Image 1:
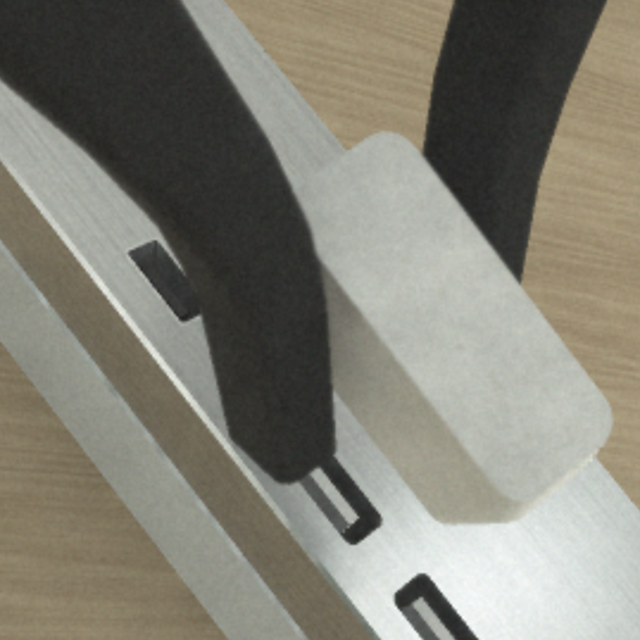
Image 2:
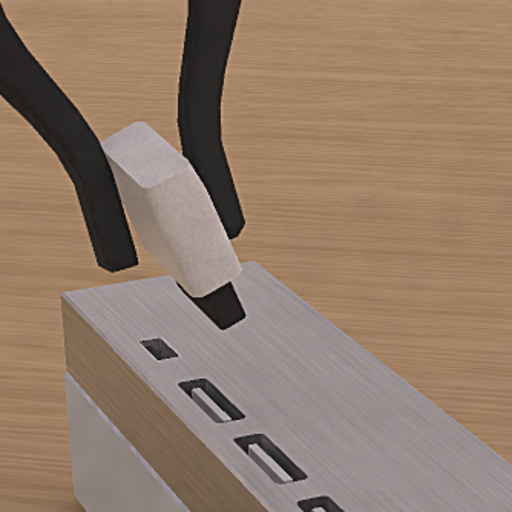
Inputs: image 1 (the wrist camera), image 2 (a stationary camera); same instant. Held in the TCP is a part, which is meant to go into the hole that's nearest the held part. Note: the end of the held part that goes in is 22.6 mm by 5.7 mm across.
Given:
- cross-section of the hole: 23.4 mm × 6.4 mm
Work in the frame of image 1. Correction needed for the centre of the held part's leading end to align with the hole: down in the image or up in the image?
up
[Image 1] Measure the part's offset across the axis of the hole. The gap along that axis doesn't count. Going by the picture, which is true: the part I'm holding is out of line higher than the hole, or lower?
lower
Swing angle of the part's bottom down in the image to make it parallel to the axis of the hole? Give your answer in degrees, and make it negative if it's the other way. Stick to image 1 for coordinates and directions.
18.9
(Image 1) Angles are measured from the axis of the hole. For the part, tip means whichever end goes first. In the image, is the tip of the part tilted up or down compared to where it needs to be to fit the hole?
up
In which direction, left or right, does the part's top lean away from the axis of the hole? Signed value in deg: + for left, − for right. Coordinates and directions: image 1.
12.4
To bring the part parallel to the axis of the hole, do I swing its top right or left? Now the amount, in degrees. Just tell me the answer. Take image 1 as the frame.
right, 12.4°
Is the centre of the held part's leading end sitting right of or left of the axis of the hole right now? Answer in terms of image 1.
right
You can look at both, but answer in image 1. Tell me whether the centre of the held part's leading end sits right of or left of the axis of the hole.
right
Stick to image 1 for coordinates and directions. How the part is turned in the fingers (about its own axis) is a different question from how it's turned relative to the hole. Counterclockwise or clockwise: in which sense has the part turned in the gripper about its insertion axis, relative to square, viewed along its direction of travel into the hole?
Counterclockwise
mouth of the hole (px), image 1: (313, 464)
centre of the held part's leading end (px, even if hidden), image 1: (383, 399)
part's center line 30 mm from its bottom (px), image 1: (439, 334)
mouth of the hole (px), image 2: (211, 400)
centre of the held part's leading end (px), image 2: (212, 301)
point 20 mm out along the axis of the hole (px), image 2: (206, 305)
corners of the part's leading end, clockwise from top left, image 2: (177, 286), (202, 272), (248, 317), (222, 332)
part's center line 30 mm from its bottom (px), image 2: (153, 176)
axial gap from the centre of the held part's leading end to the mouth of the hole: 21 mm
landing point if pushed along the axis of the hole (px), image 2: (217, 402)
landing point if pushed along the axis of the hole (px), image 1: (325, 471)
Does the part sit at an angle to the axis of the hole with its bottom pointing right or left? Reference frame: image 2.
right
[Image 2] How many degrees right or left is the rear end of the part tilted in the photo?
18.7° left.
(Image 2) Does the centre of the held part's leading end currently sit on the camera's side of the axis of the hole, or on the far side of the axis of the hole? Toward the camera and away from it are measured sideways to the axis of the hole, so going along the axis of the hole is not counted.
camera's side
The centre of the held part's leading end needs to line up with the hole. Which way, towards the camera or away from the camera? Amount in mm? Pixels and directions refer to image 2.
away, 1 mm
